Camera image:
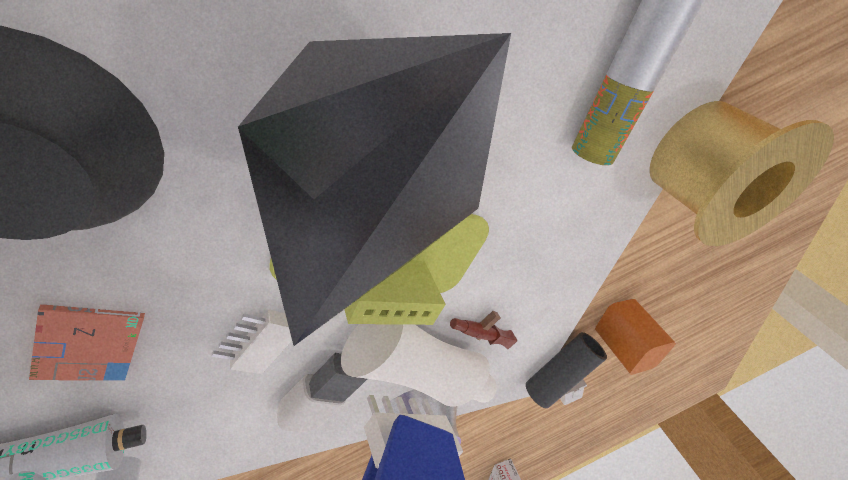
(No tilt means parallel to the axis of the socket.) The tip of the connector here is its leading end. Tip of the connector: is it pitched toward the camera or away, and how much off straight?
Away, 6°
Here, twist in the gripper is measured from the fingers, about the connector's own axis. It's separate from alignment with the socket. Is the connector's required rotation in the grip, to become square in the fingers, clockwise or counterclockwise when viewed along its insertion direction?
Counterclockwise
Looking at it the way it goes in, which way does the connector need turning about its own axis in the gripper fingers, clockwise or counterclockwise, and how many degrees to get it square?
6° counterclockwise
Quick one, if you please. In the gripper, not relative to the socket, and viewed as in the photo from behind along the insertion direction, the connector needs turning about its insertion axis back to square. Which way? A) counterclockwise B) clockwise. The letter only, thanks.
A
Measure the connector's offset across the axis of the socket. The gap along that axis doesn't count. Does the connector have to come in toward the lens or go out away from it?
in
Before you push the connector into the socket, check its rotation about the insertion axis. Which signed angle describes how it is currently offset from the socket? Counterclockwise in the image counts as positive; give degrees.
-11°
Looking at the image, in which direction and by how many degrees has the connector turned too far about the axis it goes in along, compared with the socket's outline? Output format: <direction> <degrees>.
clockwise 11
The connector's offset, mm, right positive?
-9 mm
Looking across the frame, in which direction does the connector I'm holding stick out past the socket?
To the left.
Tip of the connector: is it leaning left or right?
Left.
